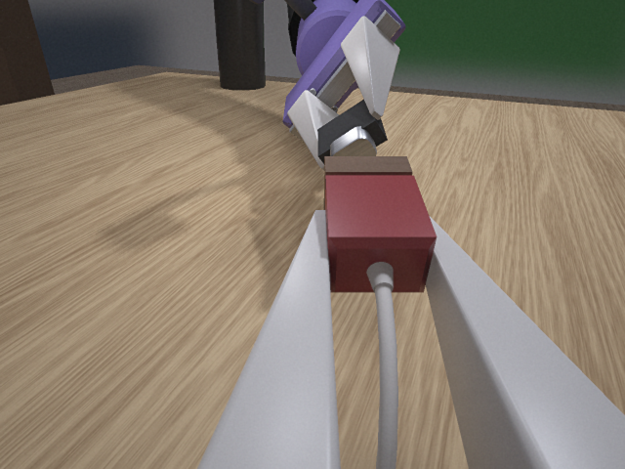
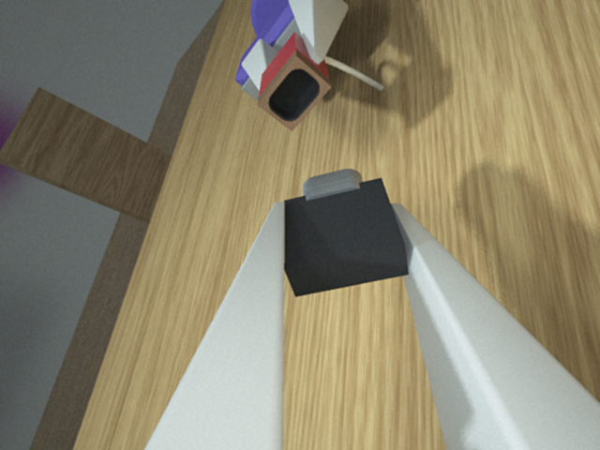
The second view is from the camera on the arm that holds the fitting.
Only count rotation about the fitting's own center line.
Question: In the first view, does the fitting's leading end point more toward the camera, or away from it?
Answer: Toward

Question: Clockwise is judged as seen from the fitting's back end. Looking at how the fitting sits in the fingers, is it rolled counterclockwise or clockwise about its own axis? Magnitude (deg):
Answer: 17° counterclockwise

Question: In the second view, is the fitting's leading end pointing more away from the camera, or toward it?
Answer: Away

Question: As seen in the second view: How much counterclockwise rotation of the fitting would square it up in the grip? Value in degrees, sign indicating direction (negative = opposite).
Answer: -17

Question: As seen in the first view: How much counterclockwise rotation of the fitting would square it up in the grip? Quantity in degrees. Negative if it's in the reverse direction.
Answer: +17

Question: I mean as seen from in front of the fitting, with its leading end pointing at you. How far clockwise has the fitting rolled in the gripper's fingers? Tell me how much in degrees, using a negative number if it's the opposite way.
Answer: +17
